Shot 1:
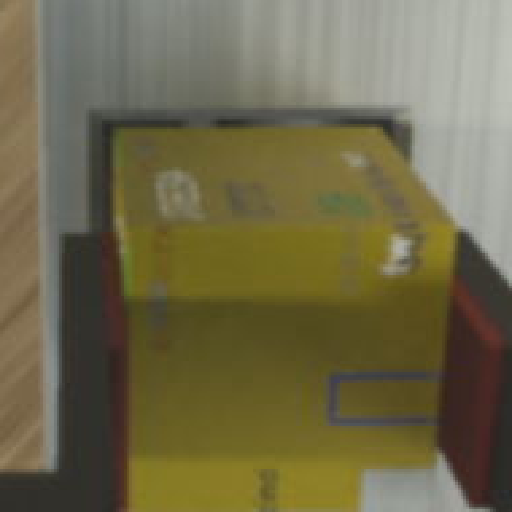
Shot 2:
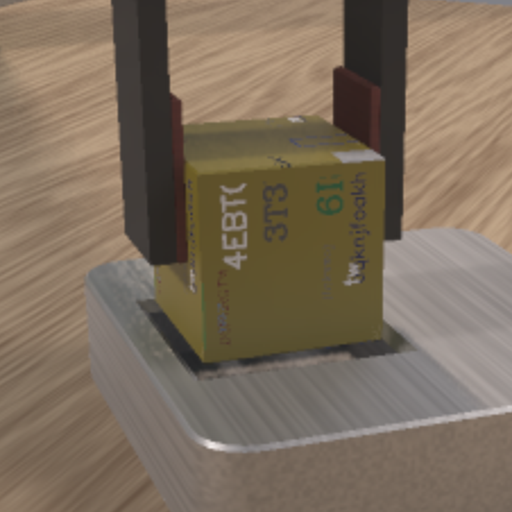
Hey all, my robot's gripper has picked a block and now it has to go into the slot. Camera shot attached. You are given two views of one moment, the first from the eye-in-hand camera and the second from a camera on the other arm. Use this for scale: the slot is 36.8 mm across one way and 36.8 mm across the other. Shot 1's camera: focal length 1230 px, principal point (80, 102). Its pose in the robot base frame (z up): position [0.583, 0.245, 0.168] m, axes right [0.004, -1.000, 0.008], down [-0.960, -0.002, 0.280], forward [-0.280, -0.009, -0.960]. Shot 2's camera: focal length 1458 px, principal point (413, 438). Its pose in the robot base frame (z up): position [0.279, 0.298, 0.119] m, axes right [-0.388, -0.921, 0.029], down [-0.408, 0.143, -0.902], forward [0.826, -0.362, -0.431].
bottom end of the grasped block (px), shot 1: (242, 248)
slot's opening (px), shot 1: (246, 259)
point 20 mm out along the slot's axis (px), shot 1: (270, 330)
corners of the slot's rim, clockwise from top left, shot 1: (103, 124), (398, 121), (380, 385), (104, 389)
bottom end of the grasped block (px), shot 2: (265, 321)
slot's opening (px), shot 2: (271, 324)
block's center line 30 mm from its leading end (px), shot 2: (262, 160)
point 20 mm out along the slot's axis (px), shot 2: (270, 219)
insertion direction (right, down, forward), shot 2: [-0.03, 0.90, 0.43]
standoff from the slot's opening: 0 mm
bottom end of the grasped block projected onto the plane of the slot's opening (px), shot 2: (265, 322)
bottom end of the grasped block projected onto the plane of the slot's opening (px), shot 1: (241, 247)
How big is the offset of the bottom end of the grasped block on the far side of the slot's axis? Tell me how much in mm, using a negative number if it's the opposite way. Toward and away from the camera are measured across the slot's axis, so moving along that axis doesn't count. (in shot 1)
-2
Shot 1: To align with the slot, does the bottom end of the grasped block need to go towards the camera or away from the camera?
away
